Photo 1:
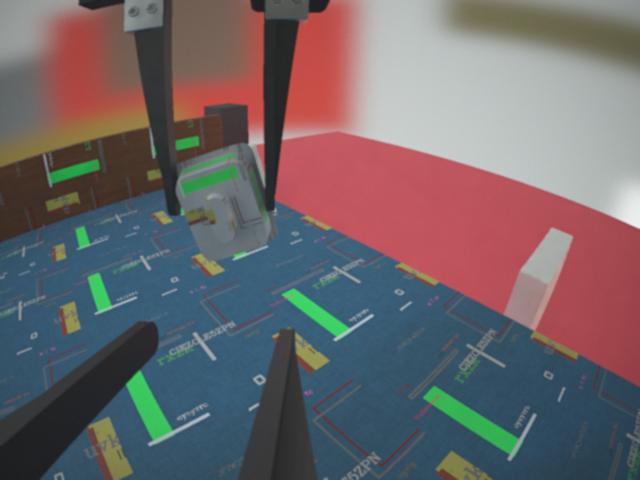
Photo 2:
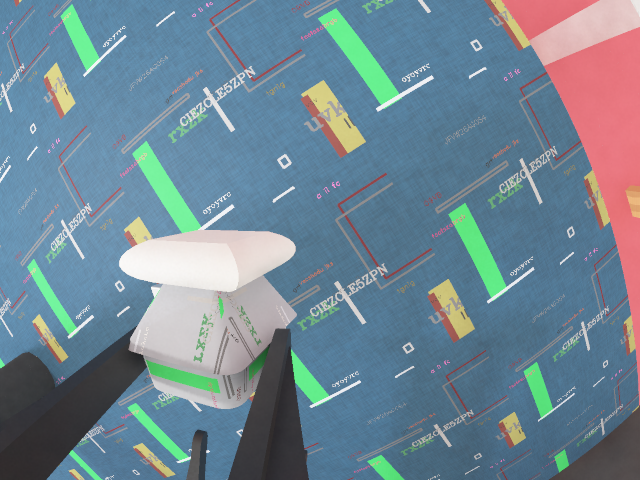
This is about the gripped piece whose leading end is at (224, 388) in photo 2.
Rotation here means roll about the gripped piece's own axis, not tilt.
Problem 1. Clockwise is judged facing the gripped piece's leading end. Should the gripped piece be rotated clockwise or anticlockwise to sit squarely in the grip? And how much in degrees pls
15° clockwise
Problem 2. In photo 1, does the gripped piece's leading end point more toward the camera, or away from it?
toward
